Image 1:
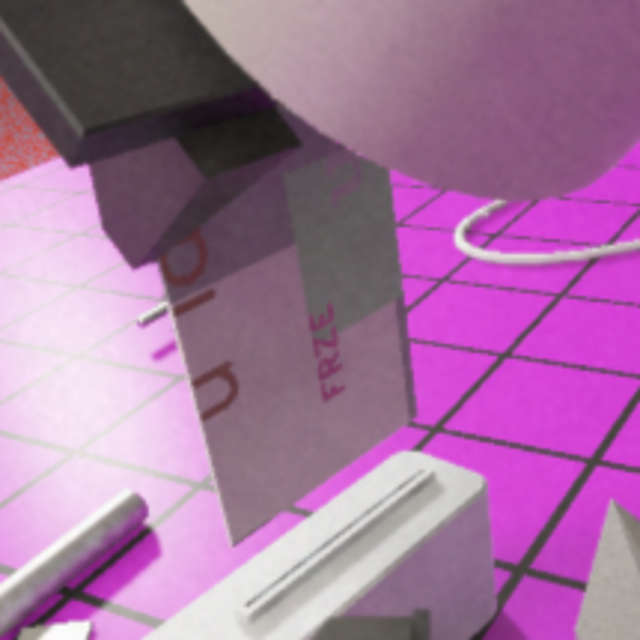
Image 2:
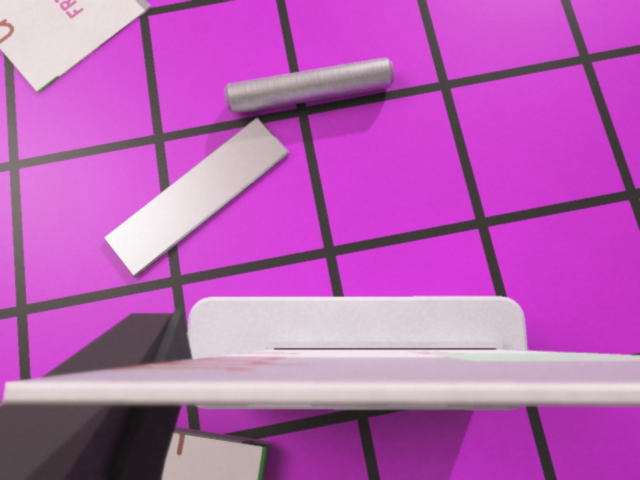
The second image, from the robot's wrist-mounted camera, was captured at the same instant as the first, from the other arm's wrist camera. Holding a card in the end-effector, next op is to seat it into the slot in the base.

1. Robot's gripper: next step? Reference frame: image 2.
It's lined up and straight, so push it straight in.
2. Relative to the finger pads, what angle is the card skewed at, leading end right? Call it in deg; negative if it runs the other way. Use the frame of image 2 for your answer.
1
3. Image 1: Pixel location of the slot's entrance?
(341, 532)
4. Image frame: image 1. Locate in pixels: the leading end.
(332, 476)
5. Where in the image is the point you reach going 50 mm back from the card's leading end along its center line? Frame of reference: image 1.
(290, 239)
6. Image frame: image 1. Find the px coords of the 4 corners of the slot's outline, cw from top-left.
(245, 602), (418, 470), (424, 472), (251, 605)
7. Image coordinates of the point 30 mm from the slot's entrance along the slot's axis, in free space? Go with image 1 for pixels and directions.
(319, 408)
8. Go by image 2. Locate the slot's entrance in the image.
(384, 351)
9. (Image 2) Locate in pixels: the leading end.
(391, 352)
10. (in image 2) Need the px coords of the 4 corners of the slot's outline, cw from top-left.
(277, 347), (493, 347), (493, 354), (277, 354)
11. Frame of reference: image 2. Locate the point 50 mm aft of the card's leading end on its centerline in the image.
(443, 361)
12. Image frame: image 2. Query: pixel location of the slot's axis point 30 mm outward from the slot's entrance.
(401, 353)
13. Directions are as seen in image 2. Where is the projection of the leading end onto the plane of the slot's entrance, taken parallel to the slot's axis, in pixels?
(384, 351)
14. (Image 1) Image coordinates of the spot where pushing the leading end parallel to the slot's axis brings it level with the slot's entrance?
(342, 532)
